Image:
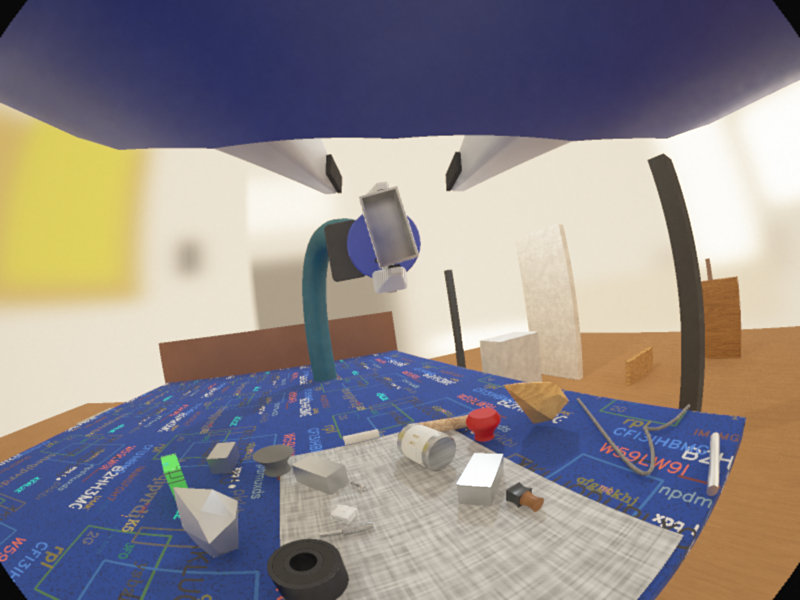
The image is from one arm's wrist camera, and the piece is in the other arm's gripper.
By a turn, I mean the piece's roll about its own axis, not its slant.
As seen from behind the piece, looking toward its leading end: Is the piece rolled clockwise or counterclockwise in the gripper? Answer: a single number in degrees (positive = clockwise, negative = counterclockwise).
8
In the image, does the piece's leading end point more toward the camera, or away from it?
toward
